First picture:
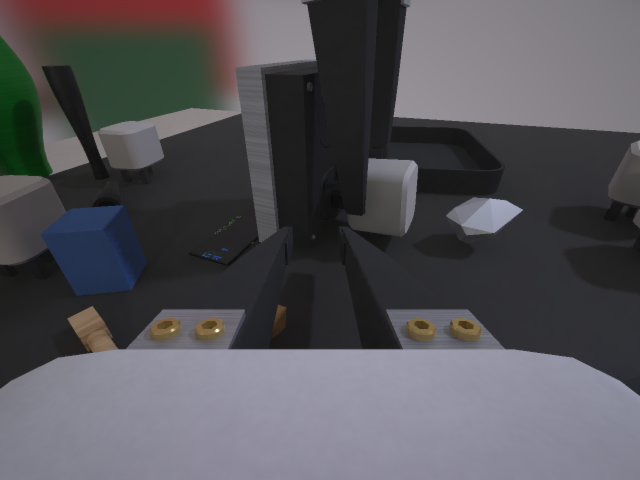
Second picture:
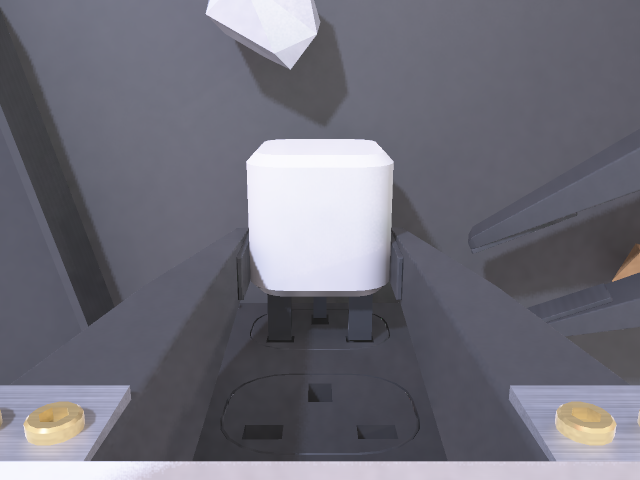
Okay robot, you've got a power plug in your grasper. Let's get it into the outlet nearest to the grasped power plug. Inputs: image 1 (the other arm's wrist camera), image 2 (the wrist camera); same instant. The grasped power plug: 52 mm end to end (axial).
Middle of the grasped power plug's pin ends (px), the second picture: (320, 324)
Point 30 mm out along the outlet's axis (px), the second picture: (319, 227)
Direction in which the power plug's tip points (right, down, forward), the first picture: [-0.89, -0.15, 0.42]
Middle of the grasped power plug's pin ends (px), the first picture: (333, 191)
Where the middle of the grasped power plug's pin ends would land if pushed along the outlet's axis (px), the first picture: (332, 191)
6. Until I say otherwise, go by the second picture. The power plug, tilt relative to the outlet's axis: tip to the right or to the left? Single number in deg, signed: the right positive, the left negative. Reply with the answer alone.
0
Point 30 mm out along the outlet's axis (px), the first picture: (374, 199)
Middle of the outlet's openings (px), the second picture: (320, 327)
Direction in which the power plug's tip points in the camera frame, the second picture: [0.00, 0.96, 0.27]
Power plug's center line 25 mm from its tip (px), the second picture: (320, 242)
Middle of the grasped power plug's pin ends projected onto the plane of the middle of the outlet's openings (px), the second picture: (320, 327)
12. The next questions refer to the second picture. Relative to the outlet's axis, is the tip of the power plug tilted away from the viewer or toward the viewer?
Away
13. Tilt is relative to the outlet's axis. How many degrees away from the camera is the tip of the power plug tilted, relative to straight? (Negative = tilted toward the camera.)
5°
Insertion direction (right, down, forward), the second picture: [0.00, 0.98, 0.19]
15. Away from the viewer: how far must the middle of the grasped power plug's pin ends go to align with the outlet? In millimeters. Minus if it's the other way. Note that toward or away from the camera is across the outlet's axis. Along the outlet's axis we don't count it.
0.2
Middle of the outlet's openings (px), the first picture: (332, 191)
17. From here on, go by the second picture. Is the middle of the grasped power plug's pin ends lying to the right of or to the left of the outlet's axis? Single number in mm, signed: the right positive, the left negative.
0.0
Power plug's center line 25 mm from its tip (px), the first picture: (368, 194)
